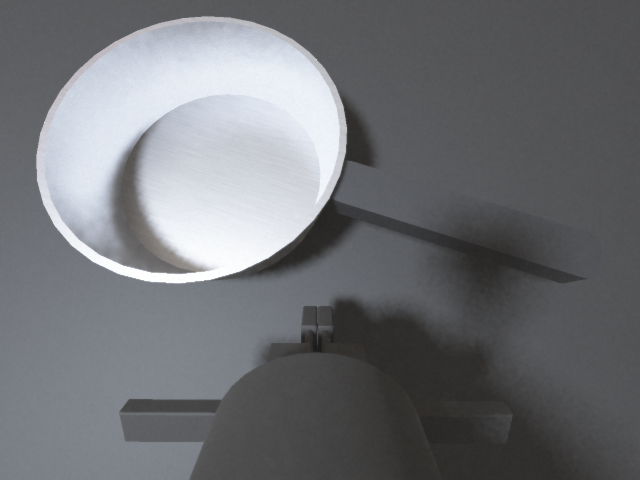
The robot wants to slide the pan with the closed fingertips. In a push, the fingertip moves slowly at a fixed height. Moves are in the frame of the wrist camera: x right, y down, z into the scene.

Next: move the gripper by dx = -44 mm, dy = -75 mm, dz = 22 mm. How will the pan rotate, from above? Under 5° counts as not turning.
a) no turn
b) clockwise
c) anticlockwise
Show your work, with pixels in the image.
The push goes from (317, 331) to (235, 178).
In the image, it goes mostly up.
The center of mass is at (229, 168). Projected to the push's height, it's at (224, 160).
The push's line passes through the center of mass.
Pushing up, through the center of mass, slides it with almost no turn.
Answer: a
